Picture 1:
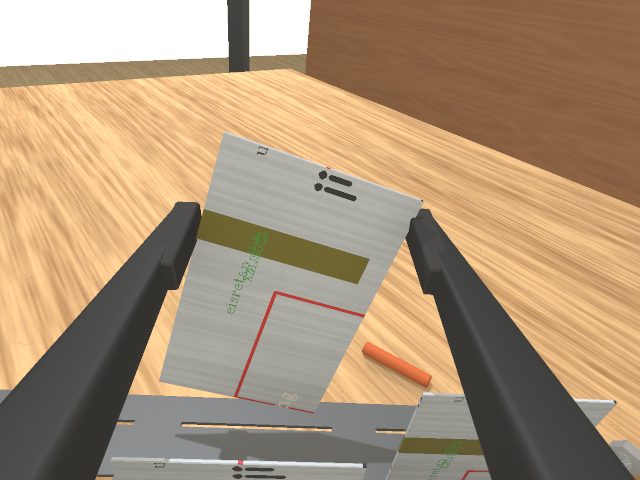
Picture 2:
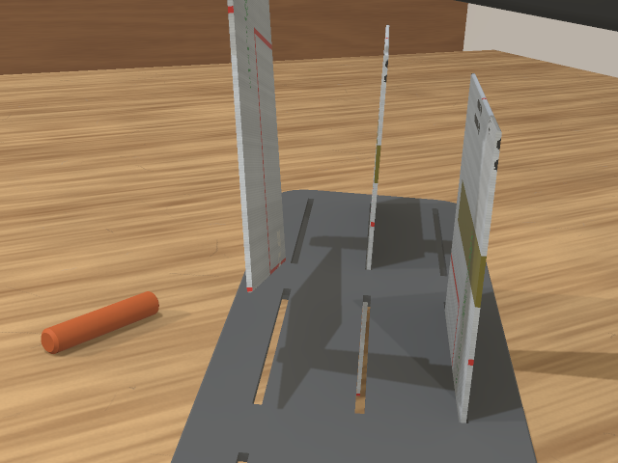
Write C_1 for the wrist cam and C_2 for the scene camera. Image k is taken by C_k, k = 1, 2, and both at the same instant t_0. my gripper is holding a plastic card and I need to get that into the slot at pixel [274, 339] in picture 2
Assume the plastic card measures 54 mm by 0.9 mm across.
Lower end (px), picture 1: [239, 397]
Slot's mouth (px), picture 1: [257, 426]
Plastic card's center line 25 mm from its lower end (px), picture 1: [260, 344]
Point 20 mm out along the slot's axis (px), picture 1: [258, 394]
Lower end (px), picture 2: [269, 274]
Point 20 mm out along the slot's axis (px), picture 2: [279, 245]
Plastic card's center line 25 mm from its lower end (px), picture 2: [260, 142]
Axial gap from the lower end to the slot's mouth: 16.2 mm
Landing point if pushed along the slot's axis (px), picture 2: [265, 352]
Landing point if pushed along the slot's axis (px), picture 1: [240, 423]

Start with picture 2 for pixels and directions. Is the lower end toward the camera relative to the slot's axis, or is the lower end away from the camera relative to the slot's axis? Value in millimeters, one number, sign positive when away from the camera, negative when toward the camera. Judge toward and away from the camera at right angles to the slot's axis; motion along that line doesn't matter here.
-6.4

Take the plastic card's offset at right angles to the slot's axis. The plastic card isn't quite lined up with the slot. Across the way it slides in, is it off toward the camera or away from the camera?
toward

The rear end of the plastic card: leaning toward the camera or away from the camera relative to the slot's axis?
Away

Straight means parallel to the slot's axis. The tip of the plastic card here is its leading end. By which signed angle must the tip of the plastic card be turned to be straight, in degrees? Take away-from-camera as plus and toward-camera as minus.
+15°

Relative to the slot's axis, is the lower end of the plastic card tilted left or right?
Right

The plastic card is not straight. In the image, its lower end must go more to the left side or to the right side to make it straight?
left

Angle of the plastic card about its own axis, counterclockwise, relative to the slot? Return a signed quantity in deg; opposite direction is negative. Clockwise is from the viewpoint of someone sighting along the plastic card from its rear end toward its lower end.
0
